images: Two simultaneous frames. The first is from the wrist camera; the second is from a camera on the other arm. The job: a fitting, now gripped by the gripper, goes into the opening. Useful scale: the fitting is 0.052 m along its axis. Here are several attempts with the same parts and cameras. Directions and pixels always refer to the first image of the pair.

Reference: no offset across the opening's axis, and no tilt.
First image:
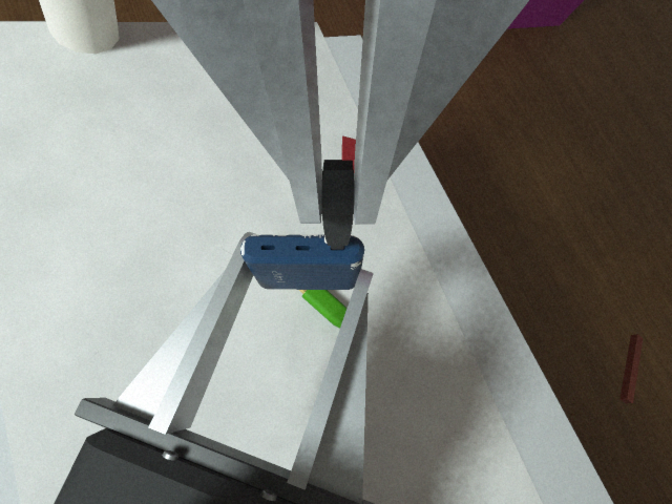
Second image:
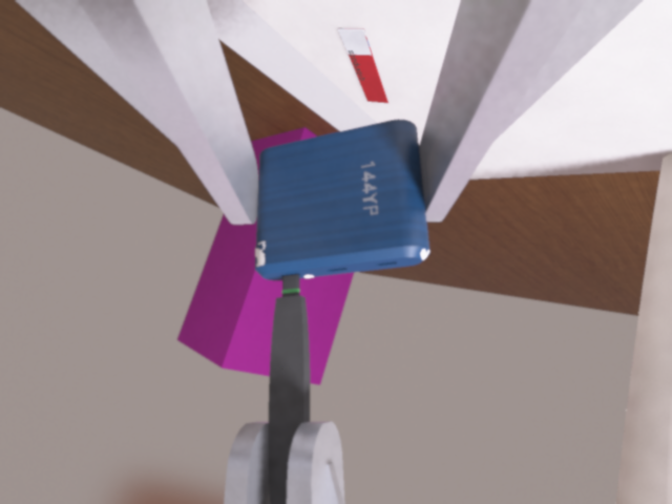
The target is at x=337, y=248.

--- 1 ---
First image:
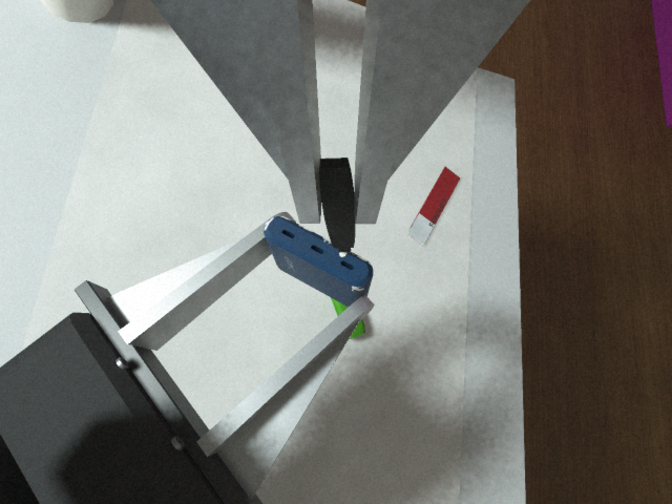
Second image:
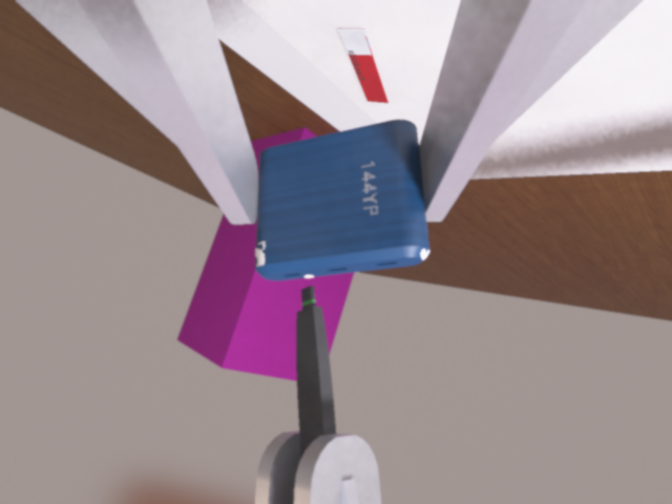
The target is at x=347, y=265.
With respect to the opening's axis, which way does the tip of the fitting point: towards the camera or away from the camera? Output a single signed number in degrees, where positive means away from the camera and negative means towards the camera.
-1.5
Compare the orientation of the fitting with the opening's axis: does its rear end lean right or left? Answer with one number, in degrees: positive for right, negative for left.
-3.9
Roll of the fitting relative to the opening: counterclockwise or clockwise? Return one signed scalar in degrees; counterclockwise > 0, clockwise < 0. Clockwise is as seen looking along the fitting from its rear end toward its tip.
29.1
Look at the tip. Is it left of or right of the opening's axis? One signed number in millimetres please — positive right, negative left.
-1
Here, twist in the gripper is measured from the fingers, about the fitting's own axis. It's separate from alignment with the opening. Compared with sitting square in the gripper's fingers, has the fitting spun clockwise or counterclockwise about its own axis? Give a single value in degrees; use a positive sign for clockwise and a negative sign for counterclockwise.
0.0
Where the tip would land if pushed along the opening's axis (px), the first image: x=344, y=253

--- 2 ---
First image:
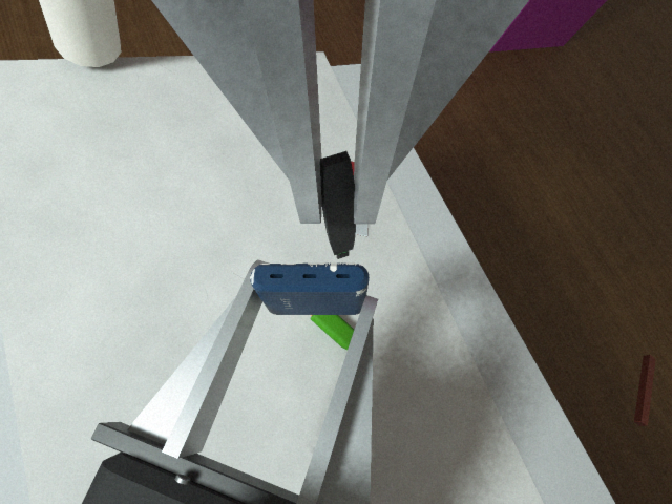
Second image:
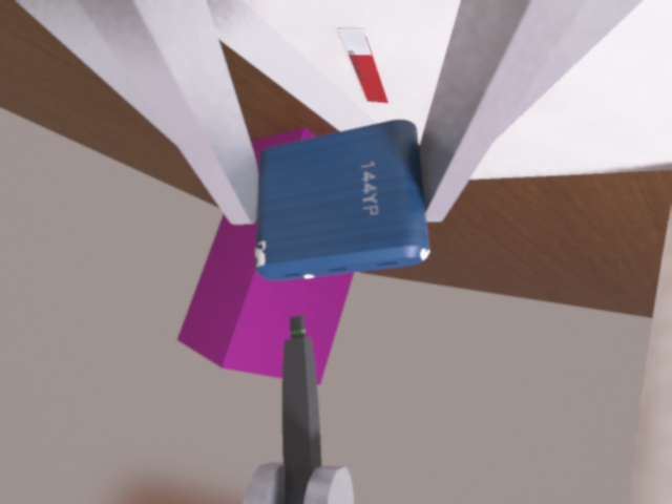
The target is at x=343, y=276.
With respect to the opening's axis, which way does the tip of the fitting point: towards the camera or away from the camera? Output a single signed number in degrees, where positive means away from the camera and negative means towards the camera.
-2.7
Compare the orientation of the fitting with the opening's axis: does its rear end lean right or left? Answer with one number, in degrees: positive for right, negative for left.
-1.4
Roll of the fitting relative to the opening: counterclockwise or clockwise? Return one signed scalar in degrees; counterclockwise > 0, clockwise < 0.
19.6
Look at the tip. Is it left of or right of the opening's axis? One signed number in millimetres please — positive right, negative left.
0
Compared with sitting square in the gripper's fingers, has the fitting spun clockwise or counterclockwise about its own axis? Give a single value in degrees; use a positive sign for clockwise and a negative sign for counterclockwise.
-19.5
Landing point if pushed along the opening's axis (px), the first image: x=343, y=266

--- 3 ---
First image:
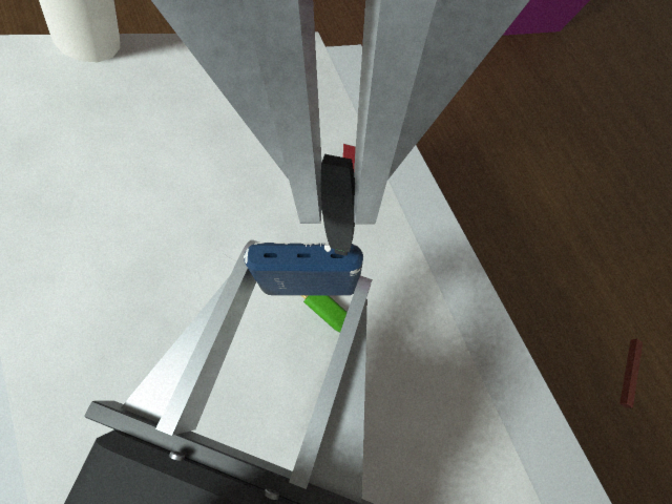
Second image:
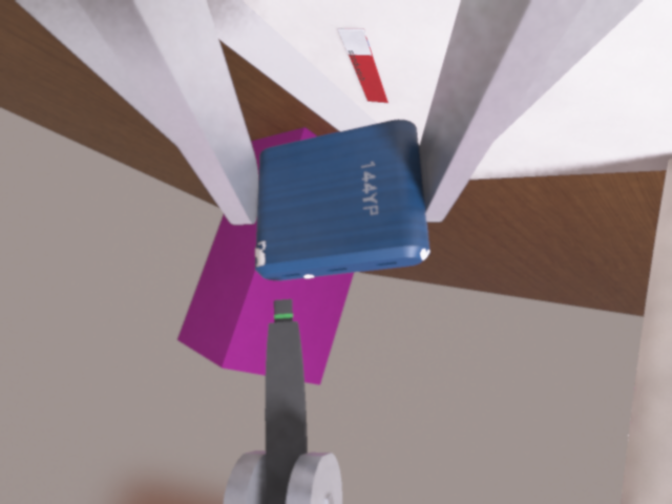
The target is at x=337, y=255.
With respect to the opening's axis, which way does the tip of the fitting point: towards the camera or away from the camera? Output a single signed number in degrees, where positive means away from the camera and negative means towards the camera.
-2.7
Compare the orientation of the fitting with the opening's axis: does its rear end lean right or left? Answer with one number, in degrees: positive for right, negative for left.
-1.4
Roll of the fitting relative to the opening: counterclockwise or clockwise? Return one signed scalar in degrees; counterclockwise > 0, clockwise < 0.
-14.0
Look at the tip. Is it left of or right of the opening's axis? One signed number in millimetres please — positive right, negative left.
1
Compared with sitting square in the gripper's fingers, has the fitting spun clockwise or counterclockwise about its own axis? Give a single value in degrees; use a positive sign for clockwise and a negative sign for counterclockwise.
14.0
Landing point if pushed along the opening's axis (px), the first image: x=341, y=259
